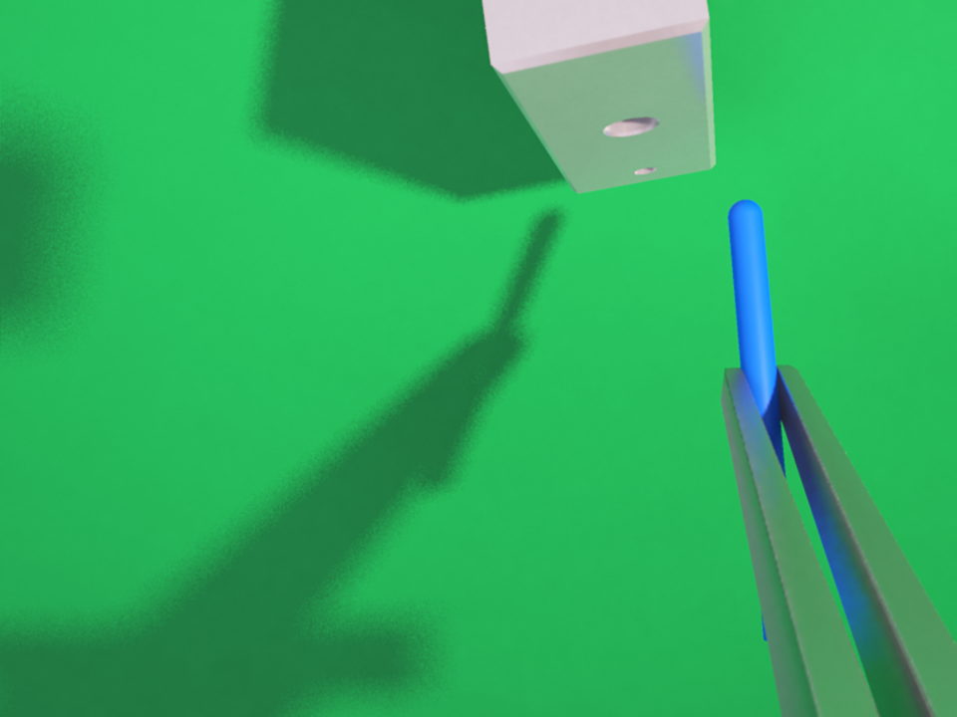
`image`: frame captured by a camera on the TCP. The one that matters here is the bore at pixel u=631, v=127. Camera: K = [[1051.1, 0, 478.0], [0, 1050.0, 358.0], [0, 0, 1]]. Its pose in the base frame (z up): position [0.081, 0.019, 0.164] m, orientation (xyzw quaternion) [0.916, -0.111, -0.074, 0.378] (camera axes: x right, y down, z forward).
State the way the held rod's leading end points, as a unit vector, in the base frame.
[0.07, 0.61, -0.79]
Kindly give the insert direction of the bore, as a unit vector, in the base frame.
[0.00, 0.65, -0.76]
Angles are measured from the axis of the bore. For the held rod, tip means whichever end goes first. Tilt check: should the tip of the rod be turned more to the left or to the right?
left
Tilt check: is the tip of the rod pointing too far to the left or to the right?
right
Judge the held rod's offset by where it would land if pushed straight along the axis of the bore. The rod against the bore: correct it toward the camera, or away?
toward the camera
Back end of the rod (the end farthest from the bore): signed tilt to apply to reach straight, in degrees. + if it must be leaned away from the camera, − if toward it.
2°
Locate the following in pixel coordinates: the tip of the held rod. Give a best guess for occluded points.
(743, 200)
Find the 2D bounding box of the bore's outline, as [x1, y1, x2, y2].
[606, 118, 657, 135]
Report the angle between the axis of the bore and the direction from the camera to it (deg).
73
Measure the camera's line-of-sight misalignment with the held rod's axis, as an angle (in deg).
76
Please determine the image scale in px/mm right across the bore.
8.3
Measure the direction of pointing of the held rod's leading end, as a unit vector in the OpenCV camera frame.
[-0.05, -0.99, 0.12]
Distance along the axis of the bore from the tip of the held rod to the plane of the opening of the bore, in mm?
7.0 mm
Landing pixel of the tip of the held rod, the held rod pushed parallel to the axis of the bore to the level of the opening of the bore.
(736, 151)
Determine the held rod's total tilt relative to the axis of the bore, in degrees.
5
